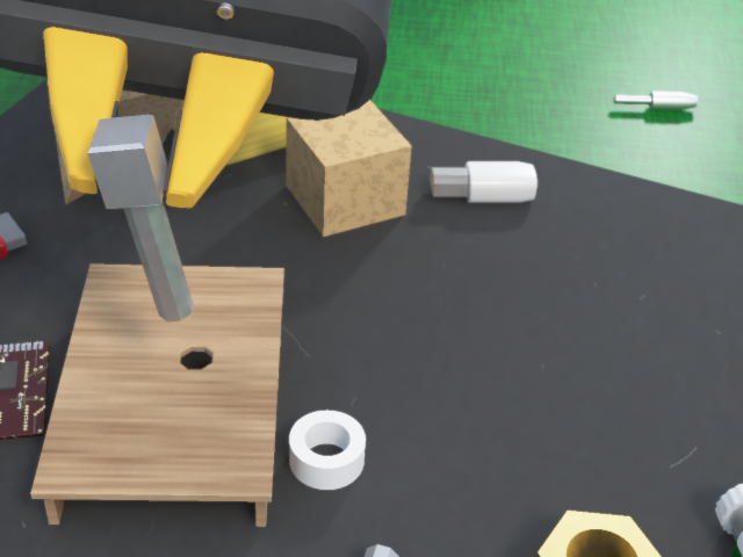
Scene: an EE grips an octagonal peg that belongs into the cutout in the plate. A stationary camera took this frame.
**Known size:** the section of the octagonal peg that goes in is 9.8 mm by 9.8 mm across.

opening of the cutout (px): (196, 357)
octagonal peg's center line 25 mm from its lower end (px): (156, 246)
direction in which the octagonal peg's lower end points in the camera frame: [0.11, 0.74, 0.66]
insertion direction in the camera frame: [-0.05, 0.76, 0.65]
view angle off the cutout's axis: 45°
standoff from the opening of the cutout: 38 mm
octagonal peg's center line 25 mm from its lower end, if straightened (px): (170, 245)
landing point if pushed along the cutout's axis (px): (184, 398)
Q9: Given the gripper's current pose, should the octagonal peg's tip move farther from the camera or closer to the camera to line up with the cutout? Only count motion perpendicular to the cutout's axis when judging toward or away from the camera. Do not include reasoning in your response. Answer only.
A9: farther
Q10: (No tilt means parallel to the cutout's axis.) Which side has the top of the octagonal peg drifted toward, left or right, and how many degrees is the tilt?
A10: Left, 9°
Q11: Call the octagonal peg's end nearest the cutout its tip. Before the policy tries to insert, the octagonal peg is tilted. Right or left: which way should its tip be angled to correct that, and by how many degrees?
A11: Left, 9 degrees
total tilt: 9°
